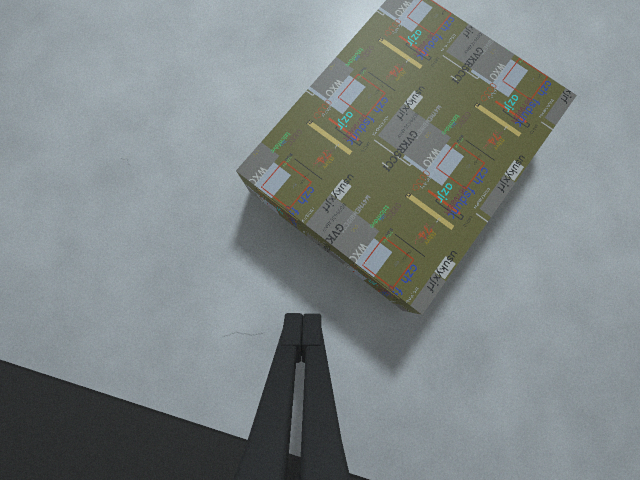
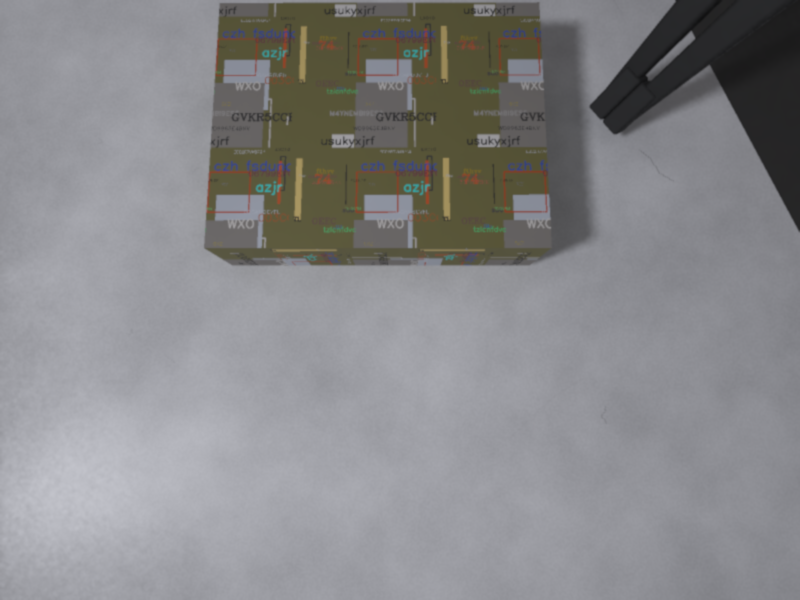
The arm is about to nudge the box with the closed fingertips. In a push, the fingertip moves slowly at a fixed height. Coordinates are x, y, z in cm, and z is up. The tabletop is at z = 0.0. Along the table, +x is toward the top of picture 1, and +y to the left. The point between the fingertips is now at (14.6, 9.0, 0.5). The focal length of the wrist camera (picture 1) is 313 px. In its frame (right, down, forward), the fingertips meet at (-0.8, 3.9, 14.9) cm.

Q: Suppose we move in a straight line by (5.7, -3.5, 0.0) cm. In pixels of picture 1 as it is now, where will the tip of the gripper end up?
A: (372, 206)

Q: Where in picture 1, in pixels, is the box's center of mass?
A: (402, 146)

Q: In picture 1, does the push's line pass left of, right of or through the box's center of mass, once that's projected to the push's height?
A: Through it

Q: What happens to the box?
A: It slides along with almost no turn.

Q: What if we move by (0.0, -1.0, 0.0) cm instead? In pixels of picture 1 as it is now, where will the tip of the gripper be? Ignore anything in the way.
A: (323, 322)
